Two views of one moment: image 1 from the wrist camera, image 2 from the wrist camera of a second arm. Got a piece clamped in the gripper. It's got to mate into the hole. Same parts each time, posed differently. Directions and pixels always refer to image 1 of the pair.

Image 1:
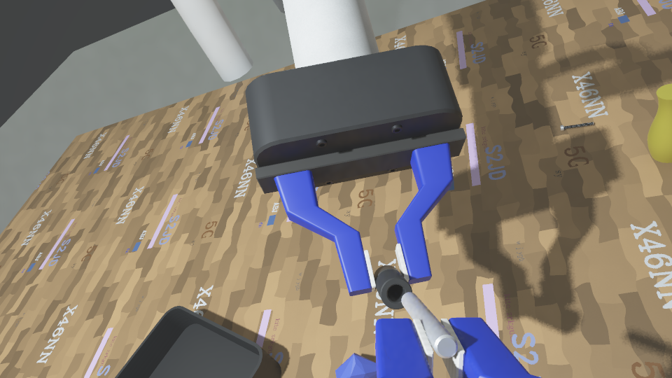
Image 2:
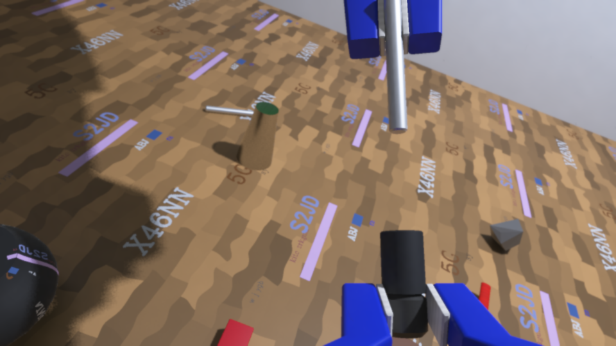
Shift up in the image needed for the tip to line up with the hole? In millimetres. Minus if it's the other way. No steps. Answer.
-4.9

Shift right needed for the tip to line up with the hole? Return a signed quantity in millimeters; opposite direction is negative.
+0.3

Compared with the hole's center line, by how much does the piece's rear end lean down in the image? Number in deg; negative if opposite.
-1

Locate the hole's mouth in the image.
(396, 293)

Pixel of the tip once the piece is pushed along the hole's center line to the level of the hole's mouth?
(395, 281)

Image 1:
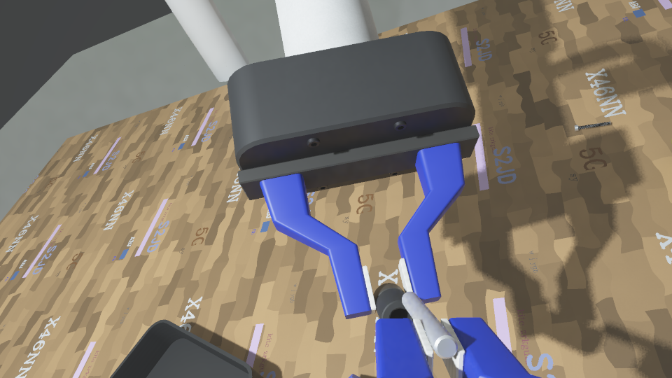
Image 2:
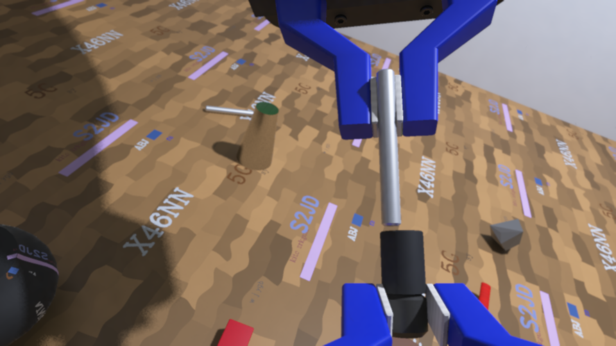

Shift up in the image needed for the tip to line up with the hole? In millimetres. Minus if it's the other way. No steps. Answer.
-6.8

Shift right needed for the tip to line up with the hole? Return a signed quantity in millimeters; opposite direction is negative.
-2.8

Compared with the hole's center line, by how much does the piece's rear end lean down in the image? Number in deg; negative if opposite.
0

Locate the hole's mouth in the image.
(400, 319)

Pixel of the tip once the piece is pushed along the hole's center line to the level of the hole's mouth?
(409, 298)

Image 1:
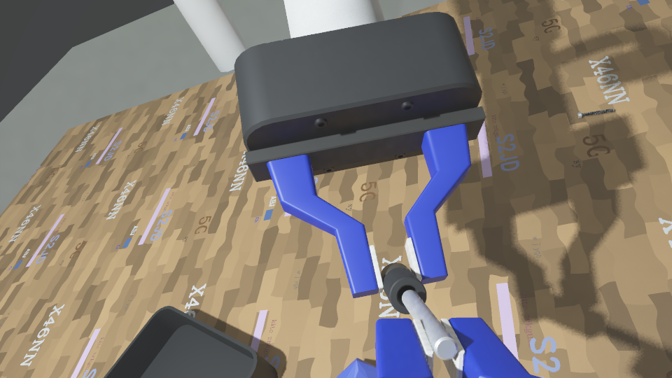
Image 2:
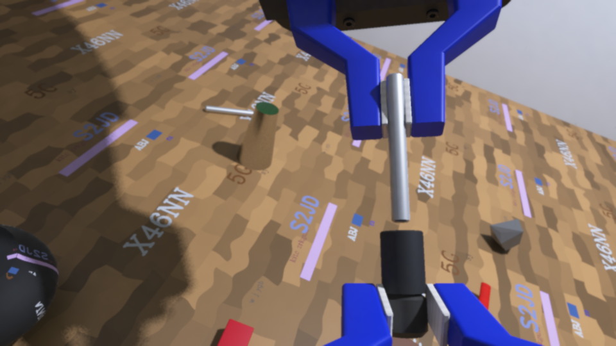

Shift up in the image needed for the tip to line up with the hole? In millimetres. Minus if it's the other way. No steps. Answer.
-0.1

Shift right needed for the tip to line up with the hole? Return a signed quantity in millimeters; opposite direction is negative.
0.0

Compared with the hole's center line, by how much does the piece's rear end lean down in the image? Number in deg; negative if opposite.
0

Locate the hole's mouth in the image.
(408, 296)

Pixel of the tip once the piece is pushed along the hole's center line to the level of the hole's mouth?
(408, 295)

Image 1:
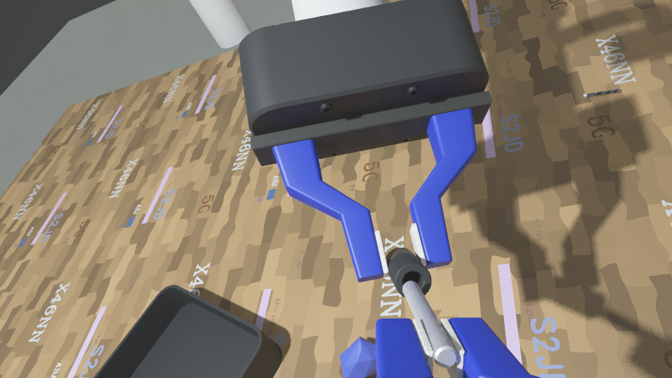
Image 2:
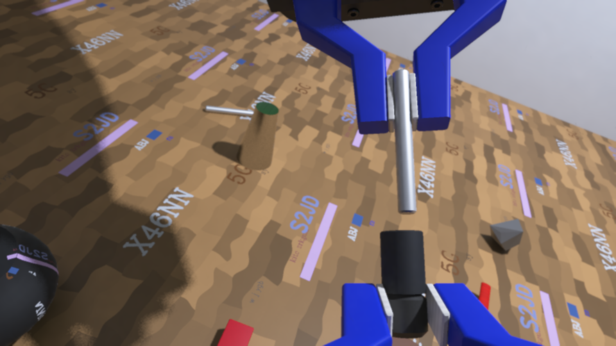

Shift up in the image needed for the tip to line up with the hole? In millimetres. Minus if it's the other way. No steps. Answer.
+0.7

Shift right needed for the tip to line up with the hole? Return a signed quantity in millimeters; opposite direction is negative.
+2.0

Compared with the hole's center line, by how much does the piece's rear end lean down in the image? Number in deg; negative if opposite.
+4

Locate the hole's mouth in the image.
(413, 281)

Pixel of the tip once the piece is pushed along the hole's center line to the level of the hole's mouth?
(407, 283)
